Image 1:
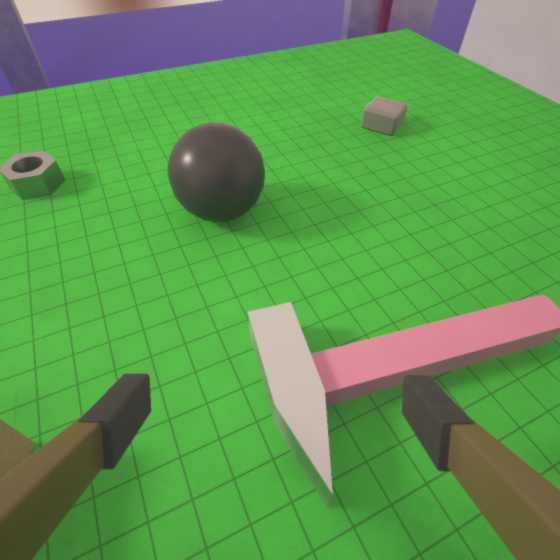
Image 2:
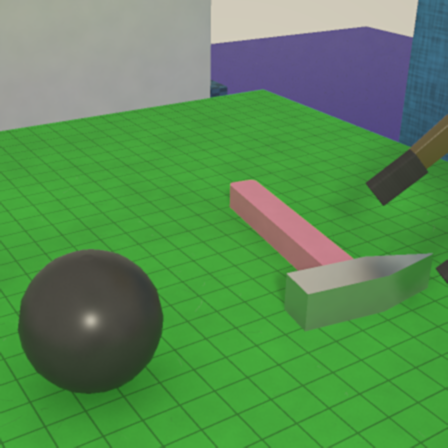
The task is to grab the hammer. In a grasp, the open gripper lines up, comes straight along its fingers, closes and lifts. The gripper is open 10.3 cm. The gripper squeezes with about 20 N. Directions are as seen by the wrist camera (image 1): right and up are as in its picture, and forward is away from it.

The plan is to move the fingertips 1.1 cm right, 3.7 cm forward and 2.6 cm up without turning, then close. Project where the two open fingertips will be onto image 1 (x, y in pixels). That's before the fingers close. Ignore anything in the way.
[197, 321] and [400, 322]

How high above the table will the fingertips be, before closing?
4.1 cm

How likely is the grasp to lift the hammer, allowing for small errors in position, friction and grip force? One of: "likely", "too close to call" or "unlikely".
unlikely
